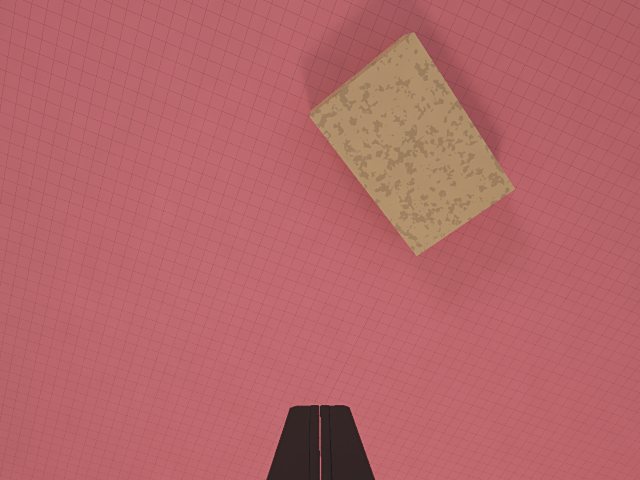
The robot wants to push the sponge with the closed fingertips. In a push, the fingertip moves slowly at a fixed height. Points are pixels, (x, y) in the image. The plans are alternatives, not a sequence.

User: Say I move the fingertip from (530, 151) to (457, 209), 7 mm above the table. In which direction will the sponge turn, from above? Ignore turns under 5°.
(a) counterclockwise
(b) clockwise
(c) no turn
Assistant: b

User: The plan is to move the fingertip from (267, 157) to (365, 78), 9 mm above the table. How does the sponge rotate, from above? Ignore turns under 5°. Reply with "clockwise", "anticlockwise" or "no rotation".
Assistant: clockwise

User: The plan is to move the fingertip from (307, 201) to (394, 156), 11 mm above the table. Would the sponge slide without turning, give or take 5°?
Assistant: Yes

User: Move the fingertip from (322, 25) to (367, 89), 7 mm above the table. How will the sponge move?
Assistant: It slides along with almost no turn.

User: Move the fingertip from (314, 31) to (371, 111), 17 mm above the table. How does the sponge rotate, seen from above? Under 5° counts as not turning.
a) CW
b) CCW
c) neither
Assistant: c

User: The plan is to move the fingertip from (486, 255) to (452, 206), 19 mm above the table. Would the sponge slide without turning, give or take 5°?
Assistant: Yes

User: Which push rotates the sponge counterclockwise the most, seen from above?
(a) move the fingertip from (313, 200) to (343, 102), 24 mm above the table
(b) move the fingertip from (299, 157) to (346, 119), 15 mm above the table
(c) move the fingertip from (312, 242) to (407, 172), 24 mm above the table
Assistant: (c)

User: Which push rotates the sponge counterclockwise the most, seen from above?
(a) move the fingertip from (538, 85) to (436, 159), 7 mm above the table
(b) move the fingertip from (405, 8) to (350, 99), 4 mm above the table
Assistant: (b)
